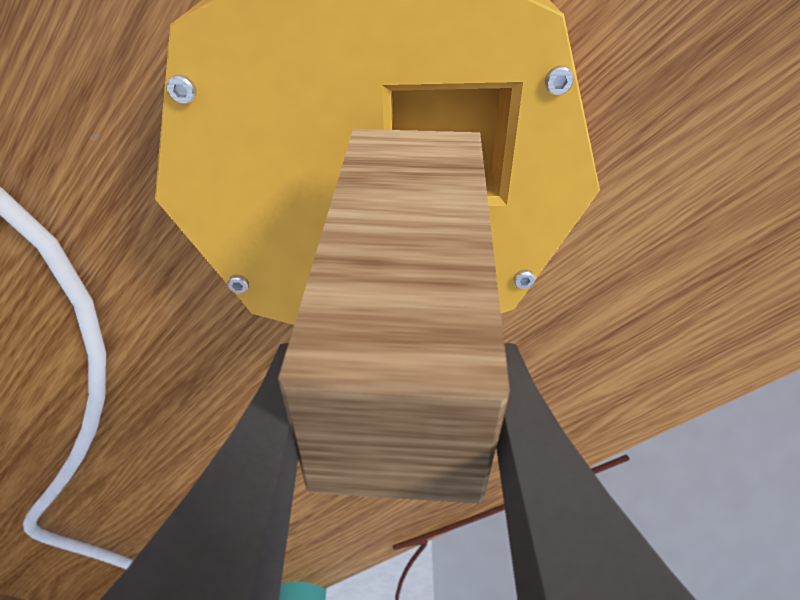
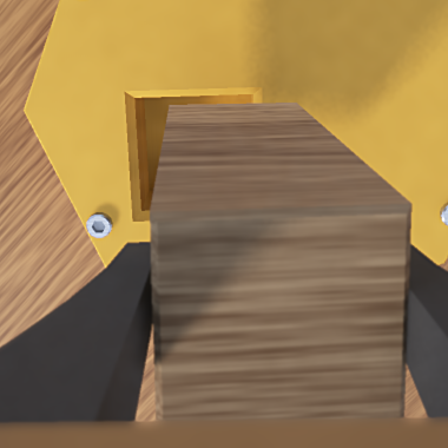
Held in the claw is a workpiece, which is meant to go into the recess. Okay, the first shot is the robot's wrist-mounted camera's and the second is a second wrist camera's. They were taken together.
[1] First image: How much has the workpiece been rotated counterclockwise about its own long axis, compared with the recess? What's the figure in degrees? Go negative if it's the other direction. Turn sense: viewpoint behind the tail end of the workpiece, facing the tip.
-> -1

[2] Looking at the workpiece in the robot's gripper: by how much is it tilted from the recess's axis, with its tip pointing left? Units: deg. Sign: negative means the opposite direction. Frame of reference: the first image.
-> -4

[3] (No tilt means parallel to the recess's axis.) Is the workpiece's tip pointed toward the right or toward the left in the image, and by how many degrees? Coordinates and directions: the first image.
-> Toward the right, 4°

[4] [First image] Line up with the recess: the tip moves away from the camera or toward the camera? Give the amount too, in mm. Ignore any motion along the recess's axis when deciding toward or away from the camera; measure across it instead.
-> Toward, 0.6 mm

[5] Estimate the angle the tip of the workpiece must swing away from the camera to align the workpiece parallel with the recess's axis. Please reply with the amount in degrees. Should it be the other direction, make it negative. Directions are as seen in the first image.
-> +1

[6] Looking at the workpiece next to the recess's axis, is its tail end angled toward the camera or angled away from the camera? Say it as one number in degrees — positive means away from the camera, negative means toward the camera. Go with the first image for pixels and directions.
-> +1
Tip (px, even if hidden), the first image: (415, 185)
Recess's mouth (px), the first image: (449, 150)
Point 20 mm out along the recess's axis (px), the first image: (456, 189)
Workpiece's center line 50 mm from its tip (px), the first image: (402, 342)
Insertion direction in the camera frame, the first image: [0.00, -0.66, 0.75]
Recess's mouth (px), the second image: (196, 155)
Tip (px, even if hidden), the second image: (233, 164)
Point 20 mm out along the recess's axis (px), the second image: (191, 181)
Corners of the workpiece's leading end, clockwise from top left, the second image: (173, 108), (292, 105), (291, 219), (175, 223)
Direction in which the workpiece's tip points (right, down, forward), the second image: [-0.07, -0.14, 0.99]
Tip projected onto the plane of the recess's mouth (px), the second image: (233, 147)
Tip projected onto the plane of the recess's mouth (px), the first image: (413, 157)

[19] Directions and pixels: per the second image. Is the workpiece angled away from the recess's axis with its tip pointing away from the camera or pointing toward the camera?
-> Away
